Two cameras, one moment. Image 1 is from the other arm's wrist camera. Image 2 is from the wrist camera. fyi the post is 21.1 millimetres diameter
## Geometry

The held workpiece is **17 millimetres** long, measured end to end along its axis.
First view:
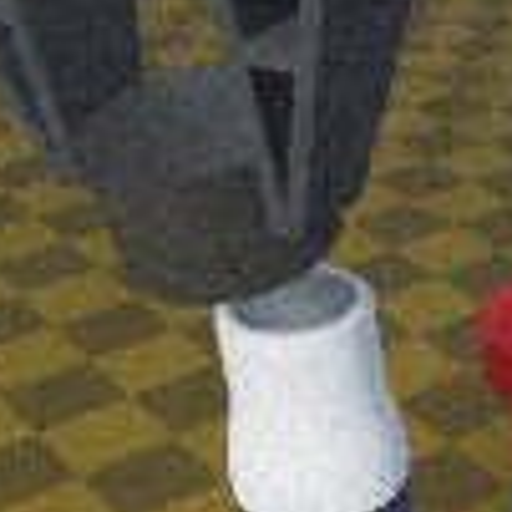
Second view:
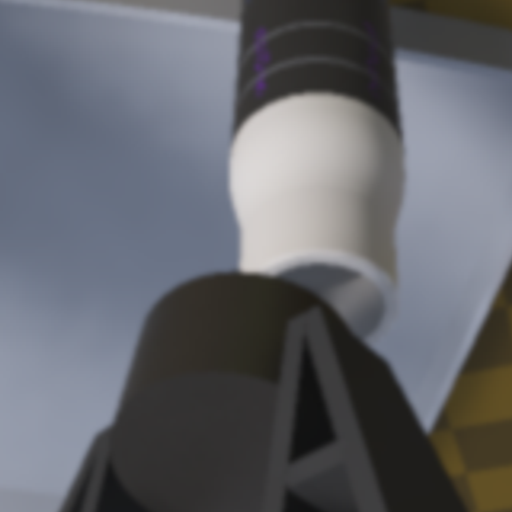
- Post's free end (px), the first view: (294,300)
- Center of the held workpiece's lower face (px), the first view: (235,241)
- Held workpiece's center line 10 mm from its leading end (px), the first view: (210,172)
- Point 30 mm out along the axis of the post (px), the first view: (259,88)
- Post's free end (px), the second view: (319,309)
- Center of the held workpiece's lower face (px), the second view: (249,358)
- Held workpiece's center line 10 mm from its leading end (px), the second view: (237,417)
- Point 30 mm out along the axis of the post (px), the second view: (320,503)
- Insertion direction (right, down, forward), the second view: [0.03, -0.78, 0.62]
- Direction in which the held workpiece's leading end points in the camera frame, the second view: [0.13, -0.68, 0.73]
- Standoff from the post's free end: 1.44 cm
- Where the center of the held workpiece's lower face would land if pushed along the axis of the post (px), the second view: (252,270)
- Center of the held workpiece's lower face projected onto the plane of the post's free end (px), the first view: (254,341)
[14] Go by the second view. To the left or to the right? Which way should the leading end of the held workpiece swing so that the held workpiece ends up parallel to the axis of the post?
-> Left
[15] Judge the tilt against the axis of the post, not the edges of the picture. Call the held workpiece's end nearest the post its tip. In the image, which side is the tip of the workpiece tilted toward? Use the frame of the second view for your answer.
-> Right
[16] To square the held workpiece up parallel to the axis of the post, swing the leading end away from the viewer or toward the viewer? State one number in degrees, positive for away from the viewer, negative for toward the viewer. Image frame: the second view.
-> -8
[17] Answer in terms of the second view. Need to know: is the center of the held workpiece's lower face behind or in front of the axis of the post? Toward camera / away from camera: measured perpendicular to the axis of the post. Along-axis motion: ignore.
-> In front
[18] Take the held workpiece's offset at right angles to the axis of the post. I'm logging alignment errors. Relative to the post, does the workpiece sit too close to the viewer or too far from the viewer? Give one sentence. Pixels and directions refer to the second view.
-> It sits too close to the viewer.
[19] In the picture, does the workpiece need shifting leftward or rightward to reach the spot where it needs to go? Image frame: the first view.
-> It needs shifting rightward.
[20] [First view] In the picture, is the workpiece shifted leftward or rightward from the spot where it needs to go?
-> It's shifted leftward.
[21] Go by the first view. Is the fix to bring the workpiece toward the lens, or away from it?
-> Away from the lens, 9.4 mm.
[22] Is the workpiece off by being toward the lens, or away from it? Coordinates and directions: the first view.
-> Toward the lens, 9.4 mm.
